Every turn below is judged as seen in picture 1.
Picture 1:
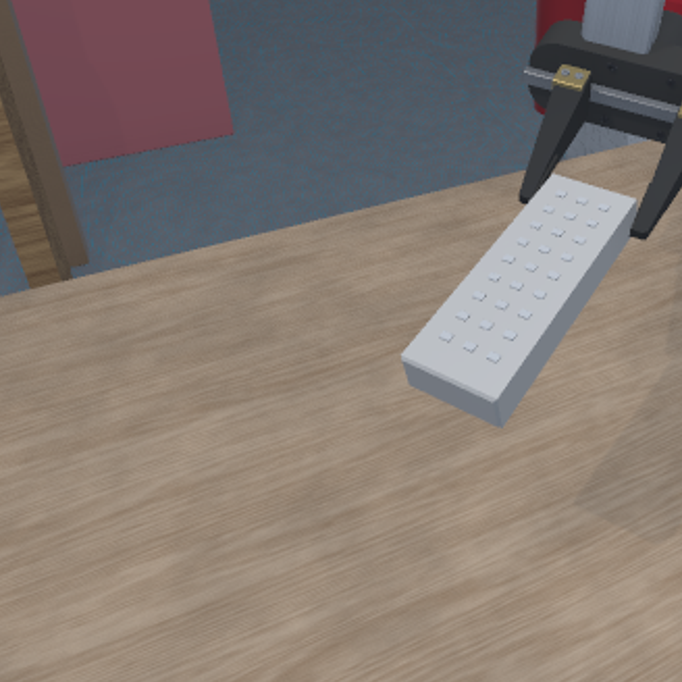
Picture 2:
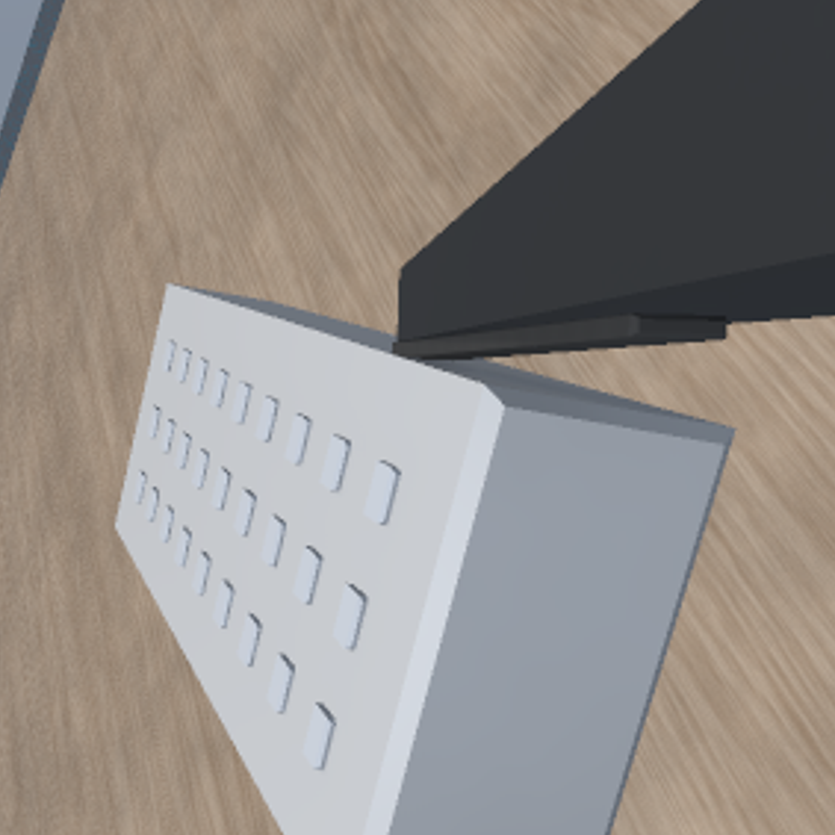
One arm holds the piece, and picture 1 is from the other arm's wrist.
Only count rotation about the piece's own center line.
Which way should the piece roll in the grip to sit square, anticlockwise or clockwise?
clockwise
